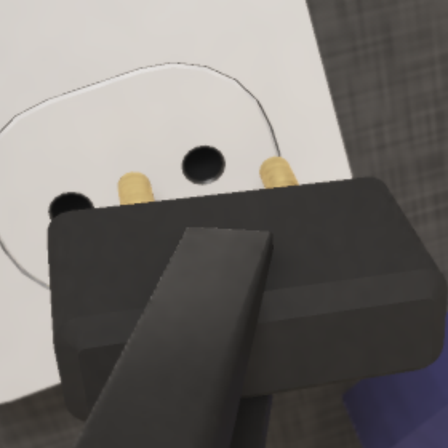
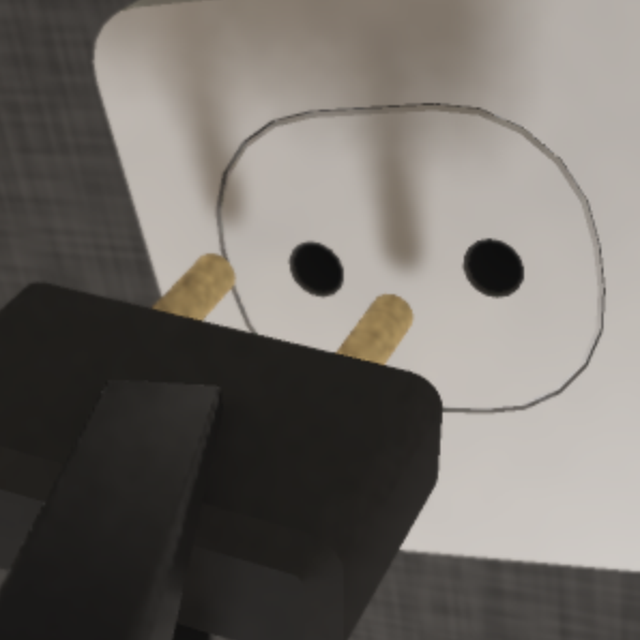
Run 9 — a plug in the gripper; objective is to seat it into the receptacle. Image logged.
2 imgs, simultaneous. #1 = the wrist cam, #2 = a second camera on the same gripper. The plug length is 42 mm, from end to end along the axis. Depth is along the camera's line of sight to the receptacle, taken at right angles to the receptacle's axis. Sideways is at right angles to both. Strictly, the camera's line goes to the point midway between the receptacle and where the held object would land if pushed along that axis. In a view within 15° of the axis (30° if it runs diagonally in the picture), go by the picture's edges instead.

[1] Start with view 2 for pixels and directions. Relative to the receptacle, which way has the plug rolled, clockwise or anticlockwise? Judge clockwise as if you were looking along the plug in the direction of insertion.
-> Clockwise
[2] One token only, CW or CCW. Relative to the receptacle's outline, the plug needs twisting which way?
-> CCW
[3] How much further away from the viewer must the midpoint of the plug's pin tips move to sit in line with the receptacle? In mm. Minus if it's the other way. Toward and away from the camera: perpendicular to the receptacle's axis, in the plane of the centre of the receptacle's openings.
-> -7.1
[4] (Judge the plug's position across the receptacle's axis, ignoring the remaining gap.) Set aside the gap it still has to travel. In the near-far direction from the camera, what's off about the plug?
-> It's too far from the camera.
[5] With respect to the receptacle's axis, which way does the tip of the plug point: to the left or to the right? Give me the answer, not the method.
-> Left
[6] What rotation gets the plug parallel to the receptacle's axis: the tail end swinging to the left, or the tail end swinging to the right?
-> Left
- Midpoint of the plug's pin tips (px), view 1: (205, 176)
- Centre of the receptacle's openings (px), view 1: (138, 188)
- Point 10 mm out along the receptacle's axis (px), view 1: (147, 225)
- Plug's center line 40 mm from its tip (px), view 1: (261, 346)
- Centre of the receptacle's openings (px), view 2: (402, 269)
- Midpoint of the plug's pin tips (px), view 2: (304, 290)
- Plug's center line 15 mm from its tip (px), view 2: (238, 371)
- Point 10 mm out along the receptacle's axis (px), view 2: (362, 316)
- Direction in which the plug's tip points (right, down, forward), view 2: [0.37, -0.61, 0.70]
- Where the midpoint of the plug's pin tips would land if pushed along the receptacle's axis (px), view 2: (320, 273)
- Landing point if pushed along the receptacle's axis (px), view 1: (200, 163)
